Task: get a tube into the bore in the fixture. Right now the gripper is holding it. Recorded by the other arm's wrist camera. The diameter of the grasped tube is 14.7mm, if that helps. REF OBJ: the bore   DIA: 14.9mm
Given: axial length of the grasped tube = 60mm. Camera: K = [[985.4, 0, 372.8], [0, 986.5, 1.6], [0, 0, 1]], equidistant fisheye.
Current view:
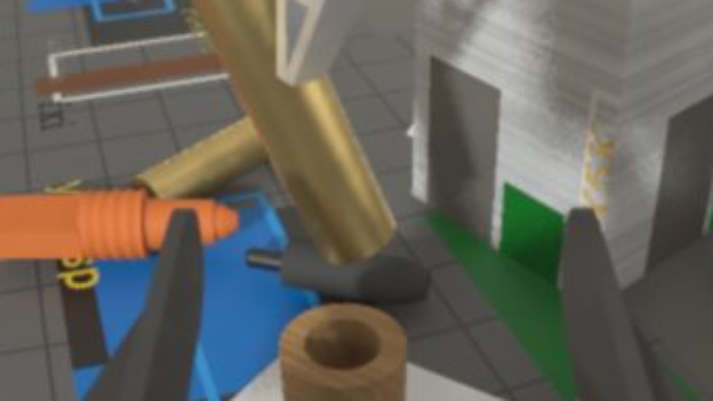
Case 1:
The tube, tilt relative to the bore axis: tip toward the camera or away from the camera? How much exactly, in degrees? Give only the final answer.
away, 2°
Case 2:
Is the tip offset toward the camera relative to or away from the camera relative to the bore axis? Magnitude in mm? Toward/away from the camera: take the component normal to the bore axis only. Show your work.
Tip at (356,236), bore at (342,343)
Gap along the axis ≈ 23.9 mm
Pushed straight in, it lands at (358,335)
Its miss has a component of 8.3 px away from the camera
Scale that way ≈ 3.4 px/mm
Offset = 8.3 / 3.4 = 2.4 mm
Answer: away, 2.4 mm
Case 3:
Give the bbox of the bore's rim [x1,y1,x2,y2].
[304, 319, 381, 370]
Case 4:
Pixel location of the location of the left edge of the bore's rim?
(304,344)
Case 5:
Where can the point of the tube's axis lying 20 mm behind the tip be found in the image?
(314,149)
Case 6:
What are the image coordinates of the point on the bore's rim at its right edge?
(381,343)
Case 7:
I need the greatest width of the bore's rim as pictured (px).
78 px
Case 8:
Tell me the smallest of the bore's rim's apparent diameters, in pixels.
51 px
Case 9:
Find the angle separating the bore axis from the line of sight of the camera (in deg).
48°
